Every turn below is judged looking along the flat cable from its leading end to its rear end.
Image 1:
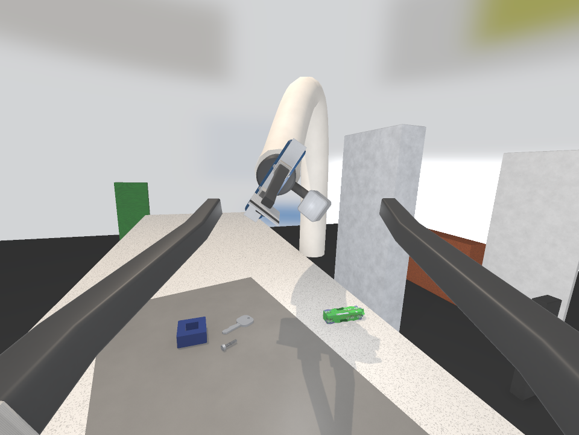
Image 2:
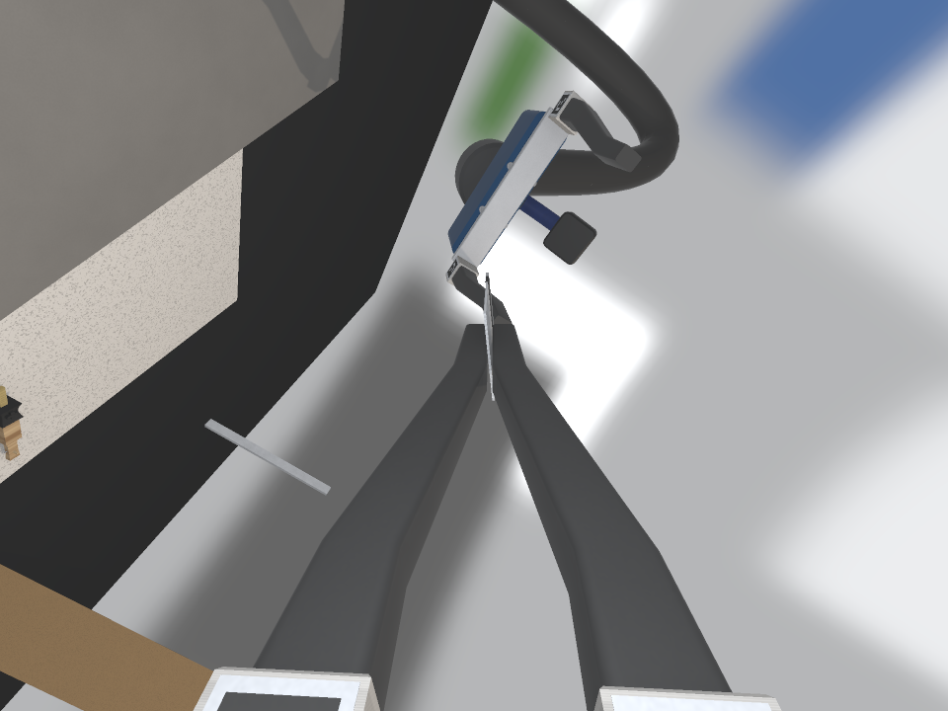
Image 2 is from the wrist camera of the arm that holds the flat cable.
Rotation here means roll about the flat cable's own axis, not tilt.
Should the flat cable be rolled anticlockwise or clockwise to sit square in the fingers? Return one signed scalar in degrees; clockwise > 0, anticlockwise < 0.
-4.9
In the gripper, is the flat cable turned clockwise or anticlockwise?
Clockwise
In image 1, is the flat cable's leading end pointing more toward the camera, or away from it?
Toward
